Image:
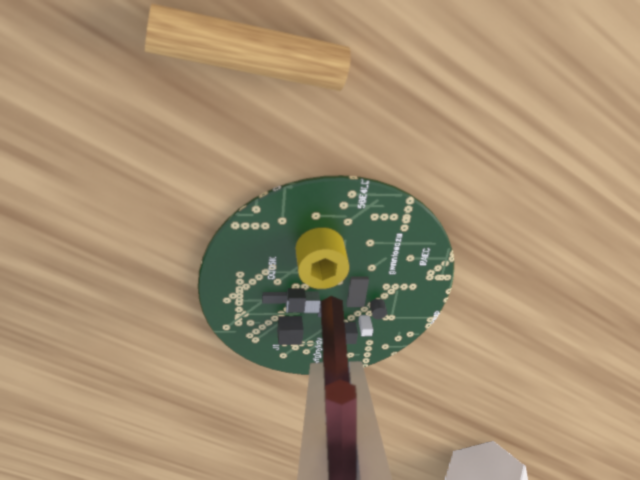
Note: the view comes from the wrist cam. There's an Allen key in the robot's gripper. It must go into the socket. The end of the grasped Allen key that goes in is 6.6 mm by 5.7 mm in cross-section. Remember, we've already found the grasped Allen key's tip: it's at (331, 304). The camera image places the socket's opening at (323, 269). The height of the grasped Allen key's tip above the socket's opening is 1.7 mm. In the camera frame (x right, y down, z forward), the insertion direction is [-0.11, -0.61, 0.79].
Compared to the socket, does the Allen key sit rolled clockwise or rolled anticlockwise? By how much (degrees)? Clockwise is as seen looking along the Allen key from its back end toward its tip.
7 degrees anticlockwise
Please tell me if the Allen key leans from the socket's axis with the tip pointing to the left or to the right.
right
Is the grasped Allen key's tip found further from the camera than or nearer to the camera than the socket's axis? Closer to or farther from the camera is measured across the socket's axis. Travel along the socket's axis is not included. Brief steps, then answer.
Tip at (331, 304), socket at (323, 269)
Gap along the axis ≈ 1.7 mm
Pushed straight in, it lands at (330, 300)
Its miss has a component of 31.9 px further from the camera
Scale that way ≈ 2.97 px/mm
Offset = 31.9 / 2.97 = 10.7 mm
Final answer: further
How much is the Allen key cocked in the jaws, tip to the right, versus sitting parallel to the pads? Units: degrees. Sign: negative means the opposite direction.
0
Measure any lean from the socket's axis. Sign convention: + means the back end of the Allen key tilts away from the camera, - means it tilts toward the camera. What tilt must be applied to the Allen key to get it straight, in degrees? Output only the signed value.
+7
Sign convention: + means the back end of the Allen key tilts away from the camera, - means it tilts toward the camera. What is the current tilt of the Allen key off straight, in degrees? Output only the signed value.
-7
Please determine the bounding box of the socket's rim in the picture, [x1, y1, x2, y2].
[310, 258, 337, 280]
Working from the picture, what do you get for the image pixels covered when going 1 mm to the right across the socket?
4.0
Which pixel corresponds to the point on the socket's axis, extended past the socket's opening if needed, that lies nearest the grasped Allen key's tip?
(324, 273)
